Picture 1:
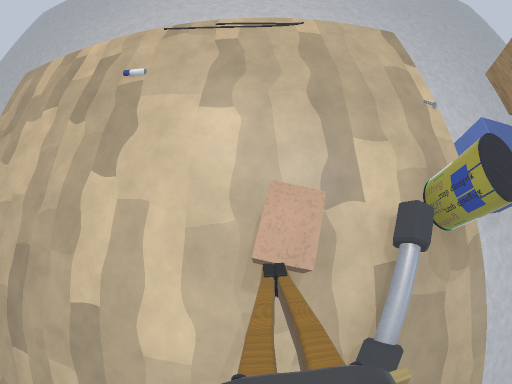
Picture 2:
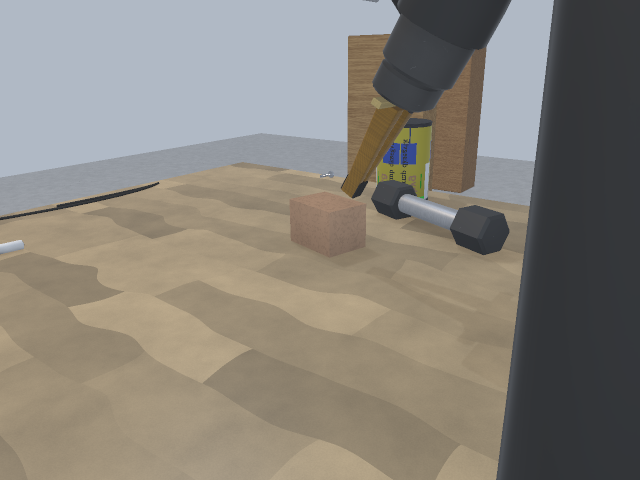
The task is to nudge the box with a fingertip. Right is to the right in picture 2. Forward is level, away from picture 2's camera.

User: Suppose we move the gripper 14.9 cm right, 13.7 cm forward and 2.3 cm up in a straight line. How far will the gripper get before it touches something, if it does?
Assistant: All the way
